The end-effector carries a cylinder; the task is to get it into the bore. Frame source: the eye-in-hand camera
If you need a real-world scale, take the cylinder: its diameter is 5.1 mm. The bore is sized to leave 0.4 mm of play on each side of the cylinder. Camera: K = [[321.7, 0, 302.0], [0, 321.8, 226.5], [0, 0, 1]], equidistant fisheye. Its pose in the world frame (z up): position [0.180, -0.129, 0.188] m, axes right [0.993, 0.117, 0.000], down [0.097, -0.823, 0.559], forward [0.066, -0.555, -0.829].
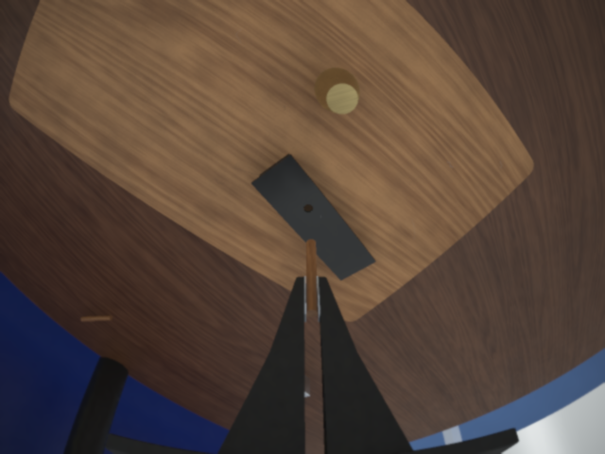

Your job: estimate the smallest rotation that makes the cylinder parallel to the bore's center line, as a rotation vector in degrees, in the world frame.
[-3, 0, 0]
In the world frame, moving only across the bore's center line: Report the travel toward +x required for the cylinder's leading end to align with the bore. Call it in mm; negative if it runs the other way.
-0.9
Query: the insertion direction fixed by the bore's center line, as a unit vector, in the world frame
[0.00, 0.00, -1.00]
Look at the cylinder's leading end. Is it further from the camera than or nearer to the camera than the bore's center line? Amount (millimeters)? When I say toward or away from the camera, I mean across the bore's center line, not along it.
0.5 mm nearer
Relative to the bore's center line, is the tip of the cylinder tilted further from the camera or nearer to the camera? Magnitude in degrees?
2° nearer
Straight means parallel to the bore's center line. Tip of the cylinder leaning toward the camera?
Yes
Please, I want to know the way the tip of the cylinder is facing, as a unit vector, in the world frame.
[0.01, 0.04, -1.00]
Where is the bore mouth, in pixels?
(308,208)
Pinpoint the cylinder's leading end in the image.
(311,242)
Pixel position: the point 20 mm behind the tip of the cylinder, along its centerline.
(311,268)
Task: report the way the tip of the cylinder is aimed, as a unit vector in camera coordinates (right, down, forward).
[0.01, -0.59, 0.80]
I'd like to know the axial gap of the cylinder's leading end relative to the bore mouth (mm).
37.1
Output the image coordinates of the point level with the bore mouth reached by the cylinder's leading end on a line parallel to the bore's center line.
(309,207)
